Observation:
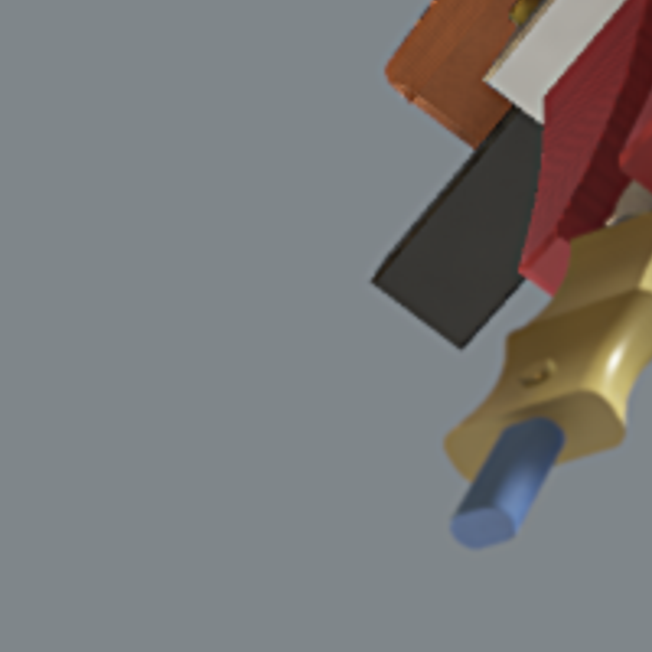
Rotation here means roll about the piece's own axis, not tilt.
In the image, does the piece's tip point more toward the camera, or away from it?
Toward
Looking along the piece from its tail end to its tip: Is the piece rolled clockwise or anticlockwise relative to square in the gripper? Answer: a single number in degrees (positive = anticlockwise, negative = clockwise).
24
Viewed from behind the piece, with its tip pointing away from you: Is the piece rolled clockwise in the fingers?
No
